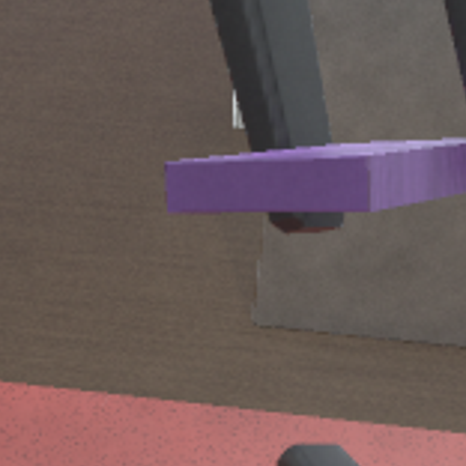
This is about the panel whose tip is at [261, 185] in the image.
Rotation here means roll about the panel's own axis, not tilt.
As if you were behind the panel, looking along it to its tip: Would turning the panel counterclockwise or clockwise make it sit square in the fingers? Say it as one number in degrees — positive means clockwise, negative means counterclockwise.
13

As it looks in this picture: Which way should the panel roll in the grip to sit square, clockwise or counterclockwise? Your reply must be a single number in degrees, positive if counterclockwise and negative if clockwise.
13

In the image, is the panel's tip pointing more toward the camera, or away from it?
toward

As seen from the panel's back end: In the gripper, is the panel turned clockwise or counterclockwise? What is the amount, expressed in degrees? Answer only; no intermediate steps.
13° counterclockwise
